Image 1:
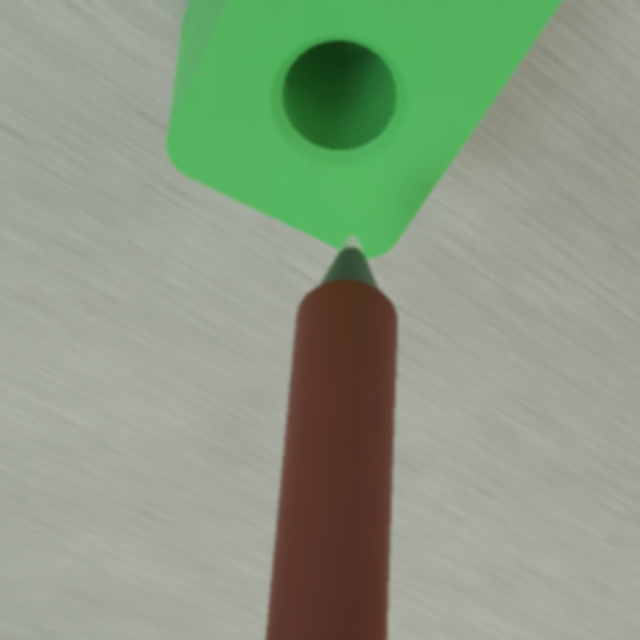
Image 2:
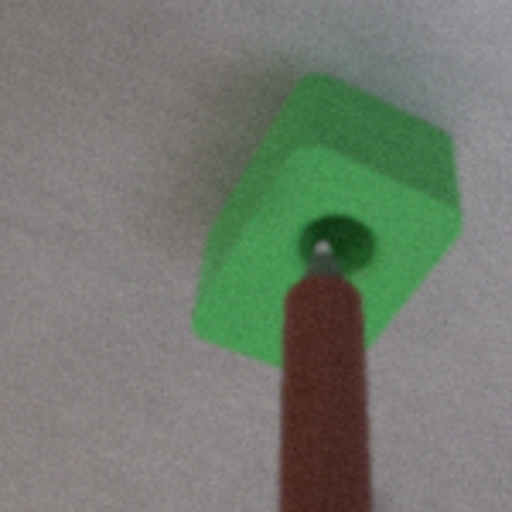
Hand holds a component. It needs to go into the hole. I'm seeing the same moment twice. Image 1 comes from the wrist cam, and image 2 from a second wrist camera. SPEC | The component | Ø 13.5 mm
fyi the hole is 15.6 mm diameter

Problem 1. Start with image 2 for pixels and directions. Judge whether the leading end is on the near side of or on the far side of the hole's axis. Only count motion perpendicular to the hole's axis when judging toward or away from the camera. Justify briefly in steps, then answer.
Image 2: leading end at (323, 245), hole at (336, 251)
Image 1: leading end at (352, 239), hole at (339, 104)
Let g be the gap along the axis, d the offset away from image 2's camera, and s the offset to the right in image 2
s ≈ -2.5 mm
In image 2 it looks -1.0 mm out along the axis: 0.61 g + 0.79 d + 0.01 s = -1.0
In image 1 it looks 16.5 mm out along the axis: 0.53 g - 0.85 d - 0.03 s = 16.5
Solving: g = 13.0 mm, d = -11.2 mm
Final answer: Near side
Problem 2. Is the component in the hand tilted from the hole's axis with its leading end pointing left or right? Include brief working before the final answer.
Leading end at (323, 245)
50 mm back along its center line: (325, 452)
If it were straight, that would be at (312, 452)
The difference has a component of 12.2 px right
At about 6.83 px/mm, that's 12.2 / 6.83 = 1.8 mm
Its tail end leans asin(1.8 / 50) = 2° that way, so its leading end points left
Final answer: Left
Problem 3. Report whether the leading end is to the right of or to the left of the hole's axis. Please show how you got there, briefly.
Leading end at (323, 245), hole at (336, 251)
Gap along the axis ≈ 13.0 mm
Pushed straight in, it lands at (325, 204)
Its miss has a component of 13.1 px left
Scale that way ≈ 5.25 px/mm
Offset = 13.1 / 5.25 = 2.5 mm
Final answer: Left
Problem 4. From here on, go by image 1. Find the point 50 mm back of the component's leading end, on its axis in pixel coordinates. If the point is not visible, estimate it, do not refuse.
(334, 514)
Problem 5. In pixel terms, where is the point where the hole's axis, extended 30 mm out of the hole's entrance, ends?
(336, 249)
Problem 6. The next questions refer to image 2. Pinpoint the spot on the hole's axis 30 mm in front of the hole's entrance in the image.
(332, 354)
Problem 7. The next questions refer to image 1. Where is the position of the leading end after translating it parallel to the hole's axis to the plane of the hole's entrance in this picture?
(352, 180)
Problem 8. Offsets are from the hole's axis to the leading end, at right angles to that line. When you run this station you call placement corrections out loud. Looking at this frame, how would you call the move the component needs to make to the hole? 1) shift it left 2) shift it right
1
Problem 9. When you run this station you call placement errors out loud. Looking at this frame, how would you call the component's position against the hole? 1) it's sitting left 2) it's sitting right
2
